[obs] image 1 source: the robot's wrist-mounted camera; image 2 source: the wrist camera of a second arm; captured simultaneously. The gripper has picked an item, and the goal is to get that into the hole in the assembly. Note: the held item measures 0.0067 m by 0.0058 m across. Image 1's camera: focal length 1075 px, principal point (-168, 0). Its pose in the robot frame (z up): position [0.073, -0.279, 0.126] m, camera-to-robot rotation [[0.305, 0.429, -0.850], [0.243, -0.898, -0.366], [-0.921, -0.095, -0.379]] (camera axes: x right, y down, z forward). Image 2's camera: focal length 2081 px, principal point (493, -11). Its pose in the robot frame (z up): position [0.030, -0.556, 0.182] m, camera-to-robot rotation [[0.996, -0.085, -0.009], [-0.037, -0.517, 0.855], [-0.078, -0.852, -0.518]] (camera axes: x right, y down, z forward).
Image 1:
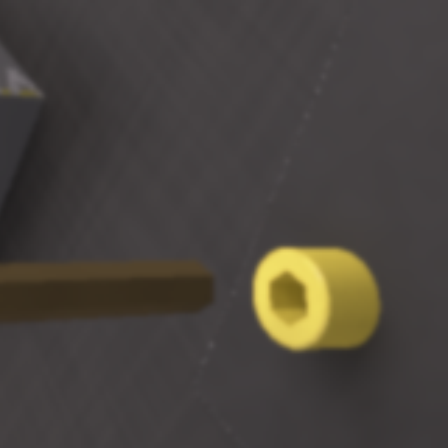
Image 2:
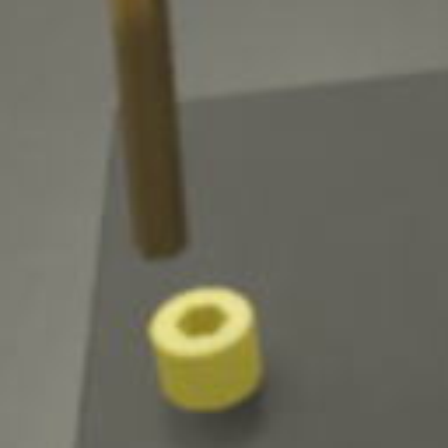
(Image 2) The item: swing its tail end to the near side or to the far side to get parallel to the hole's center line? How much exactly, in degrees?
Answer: Near side, 1 deg

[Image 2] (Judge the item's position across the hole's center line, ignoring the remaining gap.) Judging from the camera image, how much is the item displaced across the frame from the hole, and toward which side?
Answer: 3 mm toward the left

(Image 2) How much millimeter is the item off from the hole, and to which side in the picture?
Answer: 3 mm to the left

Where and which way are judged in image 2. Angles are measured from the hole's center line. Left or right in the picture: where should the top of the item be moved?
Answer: Left

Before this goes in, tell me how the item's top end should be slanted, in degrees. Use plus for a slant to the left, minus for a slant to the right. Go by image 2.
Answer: +5°
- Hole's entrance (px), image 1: (287, 298)
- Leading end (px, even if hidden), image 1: (199, 286)
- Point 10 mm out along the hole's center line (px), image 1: (228, 299)
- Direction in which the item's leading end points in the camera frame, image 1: [0.88, 0.09, 0.46]
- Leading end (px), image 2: (161, 248)
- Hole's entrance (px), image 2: (201, 320)
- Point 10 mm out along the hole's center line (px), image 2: (189, 258)
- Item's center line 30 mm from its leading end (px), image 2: (142, 35)
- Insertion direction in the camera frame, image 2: [0.08, 0.85, 0.52]
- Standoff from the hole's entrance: 12 mm
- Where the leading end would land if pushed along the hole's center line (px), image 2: (176, 325)
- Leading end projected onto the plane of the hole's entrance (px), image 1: (271, 285)
